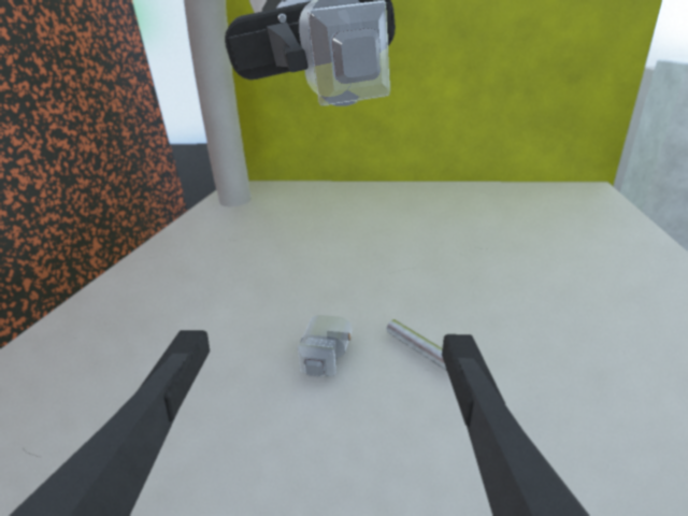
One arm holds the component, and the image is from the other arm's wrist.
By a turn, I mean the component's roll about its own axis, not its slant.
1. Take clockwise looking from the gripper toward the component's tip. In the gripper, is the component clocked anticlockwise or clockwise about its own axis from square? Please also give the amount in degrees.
5° anticlockwise

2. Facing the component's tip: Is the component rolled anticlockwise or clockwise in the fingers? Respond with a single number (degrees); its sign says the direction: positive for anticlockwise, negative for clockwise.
-5

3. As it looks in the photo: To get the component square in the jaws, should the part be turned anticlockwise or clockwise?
Anticlockwise

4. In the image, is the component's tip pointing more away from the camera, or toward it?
Toward
